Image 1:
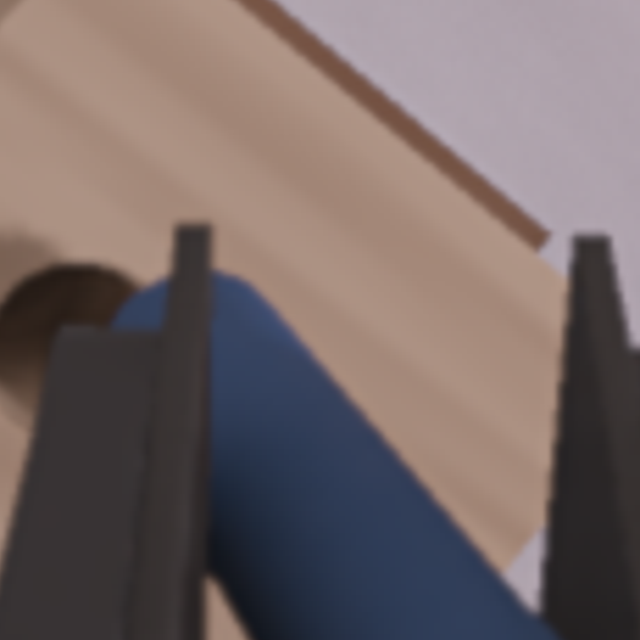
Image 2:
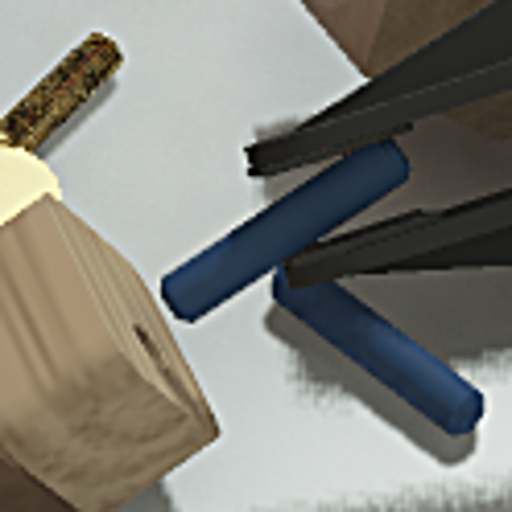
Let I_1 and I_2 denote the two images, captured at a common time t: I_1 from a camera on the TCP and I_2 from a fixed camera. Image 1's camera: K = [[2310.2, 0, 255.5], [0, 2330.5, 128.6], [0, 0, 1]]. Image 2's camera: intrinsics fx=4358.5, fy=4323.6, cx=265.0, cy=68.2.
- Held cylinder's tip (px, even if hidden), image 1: [187, 348]
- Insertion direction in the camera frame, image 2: [-0.80, 0.58, 0.14]
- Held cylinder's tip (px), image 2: [170, 305]
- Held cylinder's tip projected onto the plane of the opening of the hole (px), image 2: [135, 330]

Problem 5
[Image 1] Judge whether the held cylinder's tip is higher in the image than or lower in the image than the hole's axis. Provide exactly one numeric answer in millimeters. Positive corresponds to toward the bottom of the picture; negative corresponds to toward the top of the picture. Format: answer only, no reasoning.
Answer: -2.1

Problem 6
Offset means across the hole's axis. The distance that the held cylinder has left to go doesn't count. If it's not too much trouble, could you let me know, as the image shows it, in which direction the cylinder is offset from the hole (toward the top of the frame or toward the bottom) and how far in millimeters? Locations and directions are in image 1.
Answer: Toward the top of the frame, 2.1 mm
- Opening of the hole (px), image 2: [152, 348]
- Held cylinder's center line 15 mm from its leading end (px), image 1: [273, 470]
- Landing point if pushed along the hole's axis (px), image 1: [152, 305]
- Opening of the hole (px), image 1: [75, 354]

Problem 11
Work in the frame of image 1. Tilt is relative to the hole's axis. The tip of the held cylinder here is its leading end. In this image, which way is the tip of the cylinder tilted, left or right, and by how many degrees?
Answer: Right, 2 degrees

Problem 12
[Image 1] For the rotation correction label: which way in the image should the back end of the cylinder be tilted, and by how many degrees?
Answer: Right, 2°
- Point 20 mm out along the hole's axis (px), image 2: [258, 273]
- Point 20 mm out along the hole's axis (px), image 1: [180, 515]

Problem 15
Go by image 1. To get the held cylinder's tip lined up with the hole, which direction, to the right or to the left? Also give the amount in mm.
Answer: Left, 3.9 mm

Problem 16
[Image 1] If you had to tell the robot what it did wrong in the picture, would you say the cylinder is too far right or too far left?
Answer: I'd say it's too far right.

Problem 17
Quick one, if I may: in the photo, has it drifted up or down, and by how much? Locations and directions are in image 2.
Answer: Up, 3.8 mm

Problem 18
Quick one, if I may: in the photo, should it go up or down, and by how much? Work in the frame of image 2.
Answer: Down, 3.8 mm
